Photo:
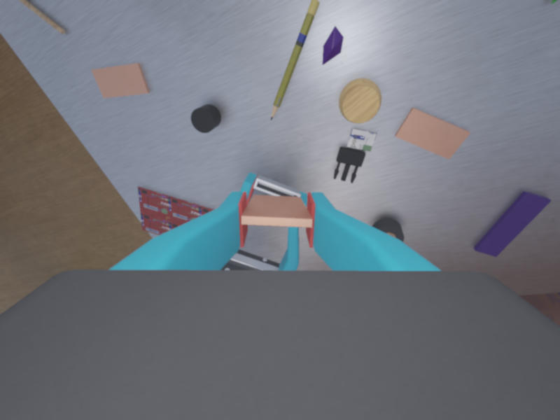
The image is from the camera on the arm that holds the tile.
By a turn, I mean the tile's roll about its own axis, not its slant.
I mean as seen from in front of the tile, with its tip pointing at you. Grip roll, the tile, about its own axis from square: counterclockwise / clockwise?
counterclockwise

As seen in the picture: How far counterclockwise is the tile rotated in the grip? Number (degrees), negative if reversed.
-2

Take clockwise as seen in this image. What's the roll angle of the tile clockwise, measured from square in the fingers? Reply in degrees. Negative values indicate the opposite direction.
2

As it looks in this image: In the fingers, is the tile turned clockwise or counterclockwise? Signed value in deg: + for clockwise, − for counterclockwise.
2

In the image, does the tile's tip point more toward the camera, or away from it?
away
